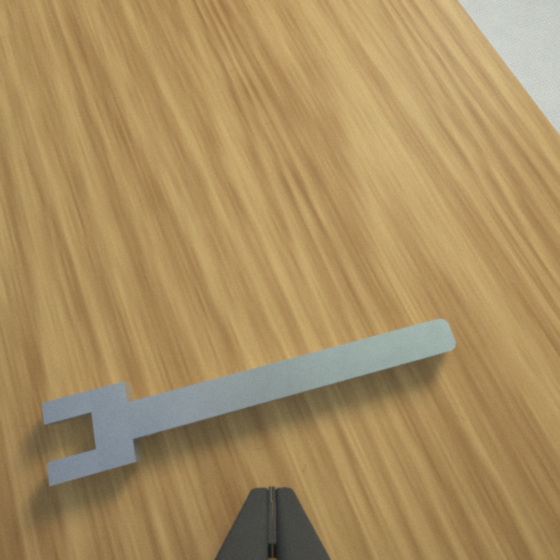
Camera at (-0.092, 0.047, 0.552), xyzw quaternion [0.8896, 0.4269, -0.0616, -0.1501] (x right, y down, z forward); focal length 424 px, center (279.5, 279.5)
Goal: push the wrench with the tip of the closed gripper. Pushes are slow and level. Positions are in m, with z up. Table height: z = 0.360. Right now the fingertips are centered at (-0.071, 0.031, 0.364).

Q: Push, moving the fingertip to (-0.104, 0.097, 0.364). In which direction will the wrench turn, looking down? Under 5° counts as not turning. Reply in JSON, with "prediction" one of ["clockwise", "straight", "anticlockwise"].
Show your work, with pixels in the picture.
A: The push goes from (271, 492) to (339, 326).
In the picture, it goes mostly up.
The center of mass is at (240, 391).
The push's line passes right of the center of mass.
Pushing up, right of the center of mass, turns it counterclockwise.
Answer: {"prediction": "anticlockwise"}
